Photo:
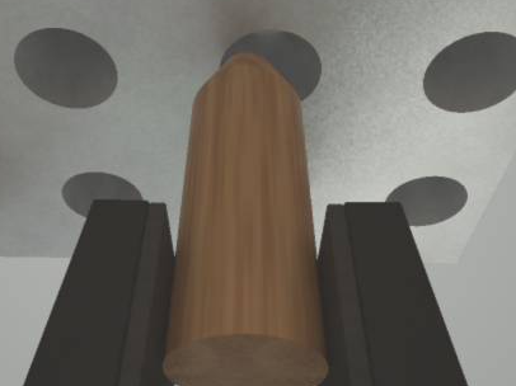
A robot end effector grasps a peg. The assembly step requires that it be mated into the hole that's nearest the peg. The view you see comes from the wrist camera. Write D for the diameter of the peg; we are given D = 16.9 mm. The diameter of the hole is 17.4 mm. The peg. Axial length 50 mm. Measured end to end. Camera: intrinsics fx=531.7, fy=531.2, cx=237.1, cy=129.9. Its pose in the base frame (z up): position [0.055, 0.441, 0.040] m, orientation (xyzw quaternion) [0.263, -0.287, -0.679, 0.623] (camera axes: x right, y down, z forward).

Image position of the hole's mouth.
[270, 72]
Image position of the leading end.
[247, 71]
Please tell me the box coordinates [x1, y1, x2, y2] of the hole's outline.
[219, 30, 321, 110]
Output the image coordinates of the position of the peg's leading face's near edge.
[246, 52]
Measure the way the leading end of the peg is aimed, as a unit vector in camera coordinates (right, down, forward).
[0.02, -0.70, 0.72]
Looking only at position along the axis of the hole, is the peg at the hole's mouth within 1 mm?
Yes
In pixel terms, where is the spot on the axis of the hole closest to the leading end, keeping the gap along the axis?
[270, 73]
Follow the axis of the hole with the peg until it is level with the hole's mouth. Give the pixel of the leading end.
[247, 71]
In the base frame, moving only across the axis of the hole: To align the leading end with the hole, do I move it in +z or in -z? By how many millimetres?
+z, 0.3 mm
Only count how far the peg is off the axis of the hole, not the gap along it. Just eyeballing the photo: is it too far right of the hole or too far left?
It's too far left.
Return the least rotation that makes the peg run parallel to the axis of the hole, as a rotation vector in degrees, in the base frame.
[0, 0, 0]
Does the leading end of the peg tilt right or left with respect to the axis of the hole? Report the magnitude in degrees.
0 degrees
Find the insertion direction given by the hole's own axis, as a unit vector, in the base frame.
[-1.00, 0.07, 0.00]
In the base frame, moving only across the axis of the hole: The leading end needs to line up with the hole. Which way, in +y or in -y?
-y
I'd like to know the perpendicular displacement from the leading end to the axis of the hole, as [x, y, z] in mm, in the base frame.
[-0.3, -3.9, 0.3]
